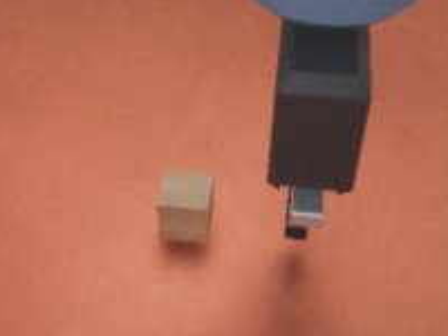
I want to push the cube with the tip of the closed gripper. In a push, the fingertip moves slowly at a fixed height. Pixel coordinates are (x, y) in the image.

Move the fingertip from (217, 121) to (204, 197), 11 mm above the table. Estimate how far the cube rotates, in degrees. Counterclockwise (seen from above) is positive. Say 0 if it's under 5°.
-38
